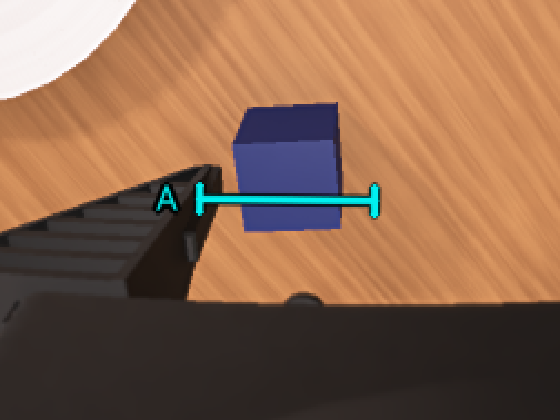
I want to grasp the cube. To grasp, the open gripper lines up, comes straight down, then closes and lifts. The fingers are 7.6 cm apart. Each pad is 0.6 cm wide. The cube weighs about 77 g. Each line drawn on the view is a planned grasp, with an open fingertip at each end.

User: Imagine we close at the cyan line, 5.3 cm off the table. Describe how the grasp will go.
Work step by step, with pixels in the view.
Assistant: Open fingertips: [199, 198] and [374, 201]
Way in: clear.
Between the pads: nothing. They close 0.9 cm short of it.
Answer: The fingers miss it, and close on air.
